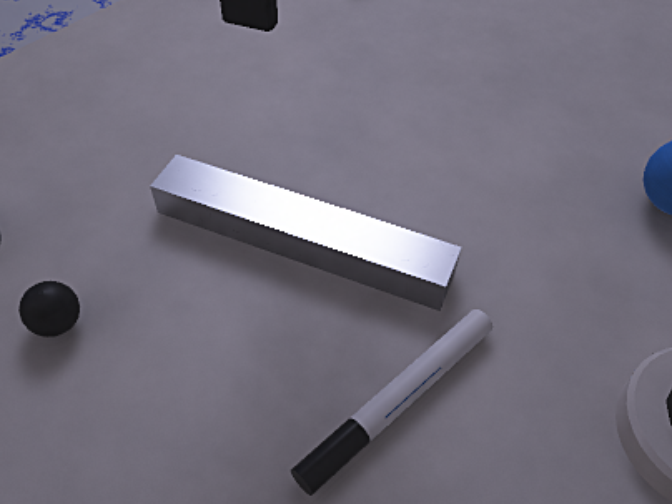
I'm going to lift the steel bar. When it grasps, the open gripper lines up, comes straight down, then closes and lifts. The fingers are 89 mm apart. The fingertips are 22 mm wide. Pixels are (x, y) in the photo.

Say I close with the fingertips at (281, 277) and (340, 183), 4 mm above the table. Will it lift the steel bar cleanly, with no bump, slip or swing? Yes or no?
Yes
